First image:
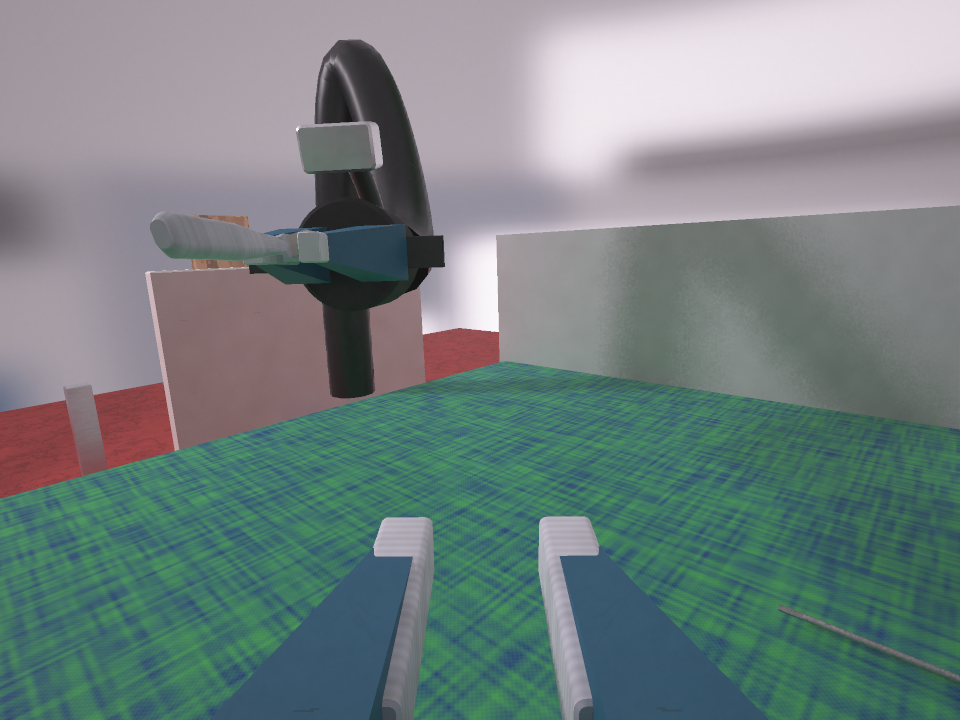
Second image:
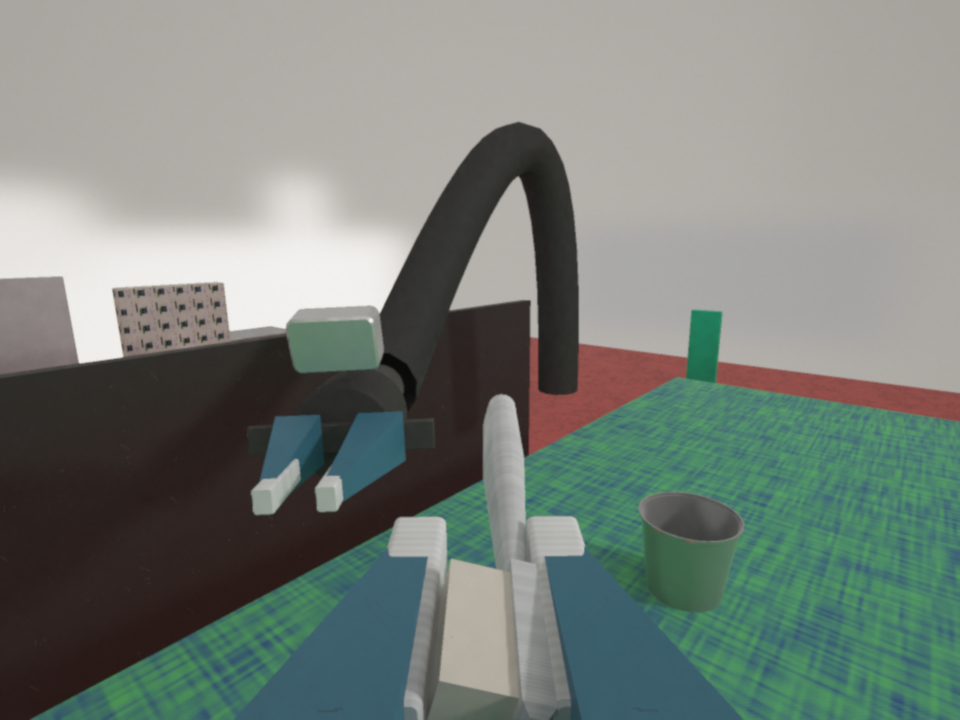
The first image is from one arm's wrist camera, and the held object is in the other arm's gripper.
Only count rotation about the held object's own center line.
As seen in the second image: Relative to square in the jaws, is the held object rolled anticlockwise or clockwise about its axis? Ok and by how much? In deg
15° clockwise
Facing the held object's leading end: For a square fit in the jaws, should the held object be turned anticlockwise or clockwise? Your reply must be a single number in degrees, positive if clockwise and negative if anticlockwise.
15
